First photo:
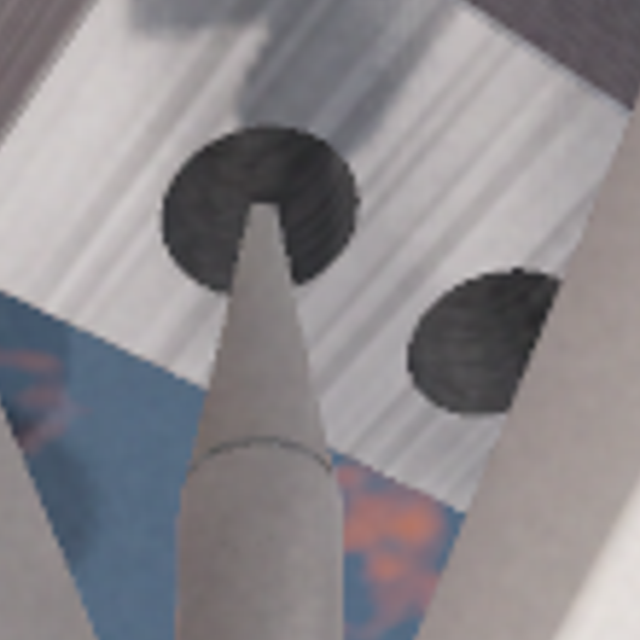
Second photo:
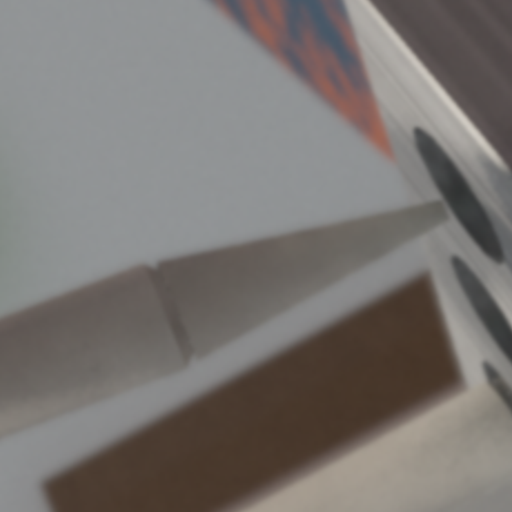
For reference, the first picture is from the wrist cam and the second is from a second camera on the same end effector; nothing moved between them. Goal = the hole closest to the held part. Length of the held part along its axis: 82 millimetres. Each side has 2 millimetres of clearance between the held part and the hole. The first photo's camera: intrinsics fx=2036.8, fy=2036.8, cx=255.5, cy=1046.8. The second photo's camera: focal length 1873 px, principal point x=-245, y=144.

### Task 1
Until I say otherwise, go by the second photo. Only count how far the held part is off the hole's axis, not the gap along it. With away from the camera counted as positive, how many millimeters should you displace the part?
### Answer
1.4 mm
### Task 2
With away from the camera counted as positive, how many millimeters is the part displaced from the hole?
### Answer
-1.4 mm
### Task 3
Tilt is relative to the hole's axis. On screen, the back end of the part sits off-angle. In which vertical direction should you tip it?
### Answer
Down
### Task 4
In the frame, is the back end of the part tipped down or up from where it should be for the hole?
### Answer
up
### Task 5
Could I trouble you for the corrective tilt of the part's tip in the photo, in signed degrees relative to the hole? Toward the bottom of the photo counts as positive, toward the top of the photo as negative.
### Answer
-8°
